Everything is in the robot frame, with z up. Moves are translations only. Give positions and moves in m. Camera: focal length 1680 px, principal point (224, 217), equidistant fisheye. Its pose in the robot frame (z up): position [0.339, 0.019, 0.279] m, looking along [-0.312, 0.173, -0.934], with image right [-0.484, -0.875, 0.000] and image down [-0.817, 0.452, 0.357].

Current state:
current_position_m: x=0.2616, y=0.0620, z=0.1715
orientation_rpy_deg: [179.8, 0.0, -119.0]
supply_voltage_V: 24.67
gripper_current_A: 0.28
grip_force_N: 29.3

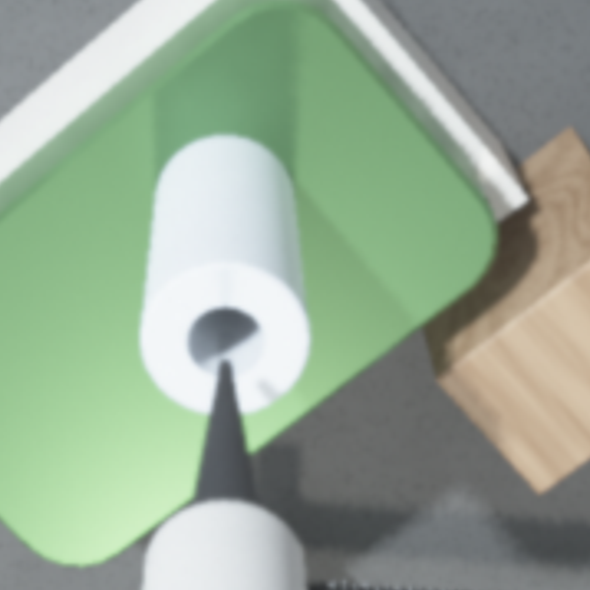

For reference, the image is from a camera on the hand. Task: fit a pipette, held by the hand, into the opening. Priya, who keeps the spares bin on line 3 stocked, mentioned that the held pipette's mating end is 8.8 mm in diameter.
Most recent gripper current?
0.28 A
